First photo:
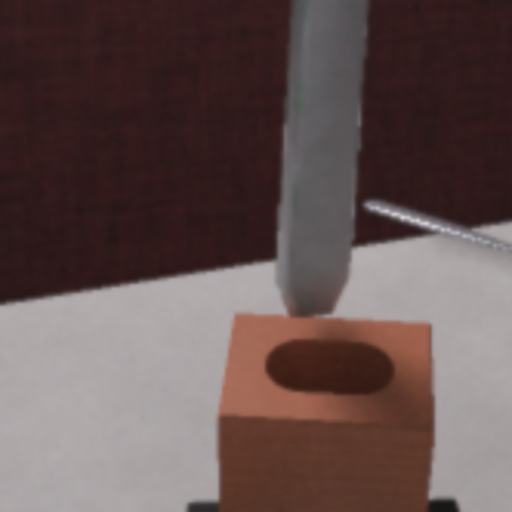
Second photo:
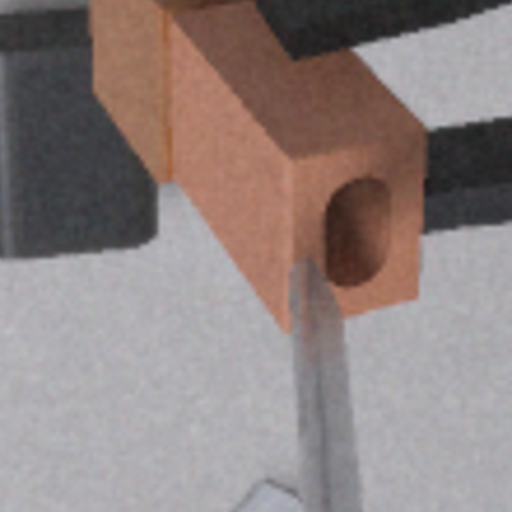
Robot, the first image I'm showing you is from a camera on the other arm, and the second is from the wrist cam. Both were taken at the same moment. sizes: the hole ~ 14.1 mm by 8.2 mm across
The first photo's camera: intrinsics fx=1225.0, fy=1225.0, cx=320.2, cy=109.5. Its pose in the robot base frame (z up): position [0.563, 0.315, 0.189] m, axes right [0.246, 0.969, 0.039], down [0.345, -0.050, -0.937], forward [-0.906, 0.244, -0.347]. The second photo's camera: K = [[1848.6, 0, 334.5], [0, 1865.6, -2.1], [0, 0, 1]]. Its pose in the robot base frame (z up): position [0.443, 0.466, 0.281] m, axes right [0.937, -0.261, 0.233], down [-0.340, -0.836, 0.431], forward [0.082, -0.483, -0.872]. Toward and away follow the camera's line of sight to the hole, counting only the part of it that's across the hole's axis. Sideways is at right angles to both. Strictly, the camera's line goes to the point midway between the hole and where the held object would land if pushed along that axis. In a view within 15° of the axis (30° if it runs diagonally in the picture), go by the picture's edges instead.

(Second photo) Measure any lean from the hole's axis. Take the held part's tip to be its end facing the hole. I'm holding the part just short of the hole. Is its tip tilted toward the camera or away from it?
Away from the camera.

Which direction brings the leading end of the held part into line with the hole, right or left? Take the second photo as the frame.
right

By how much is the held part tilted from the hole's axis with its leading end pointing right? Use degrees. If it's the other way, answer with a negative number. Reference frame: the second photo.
17

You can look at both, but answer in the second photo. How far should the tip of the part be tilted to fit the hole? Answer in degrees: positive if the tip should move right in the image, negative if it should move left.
-17°

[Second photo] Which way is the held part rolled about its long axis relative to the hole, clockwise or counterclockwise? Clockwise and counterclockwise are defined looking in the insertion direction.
counterclockwise
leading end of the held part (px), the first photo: (310, 313)
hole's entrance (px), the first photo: (329, 366)
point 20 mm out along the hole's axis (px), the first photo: (335, 217)
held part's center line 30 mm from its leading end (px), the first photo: (327, 47)
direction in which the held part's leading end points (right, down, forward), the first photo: [-0.06, 0.98, 0.18]
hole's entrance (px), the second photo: (357, 233)
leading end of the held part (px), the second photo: (313, 274)
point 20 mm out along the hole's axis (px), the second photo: (443, 336)
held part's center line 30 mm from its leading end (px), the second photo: (328, 457)
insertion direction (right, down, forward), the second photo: [-0.42, -0.41, 0.81]
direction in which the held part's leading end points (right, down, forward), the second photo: [-0.06, -0.43, 0.90]
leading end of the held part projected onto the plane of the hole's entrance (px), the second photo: (305, 264)
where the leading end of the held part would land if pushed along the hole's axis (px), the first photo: (310, 327)

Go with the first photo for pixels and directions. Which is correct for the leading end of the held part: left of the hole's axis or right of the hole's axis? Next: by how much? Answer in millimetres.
left, 2 mm
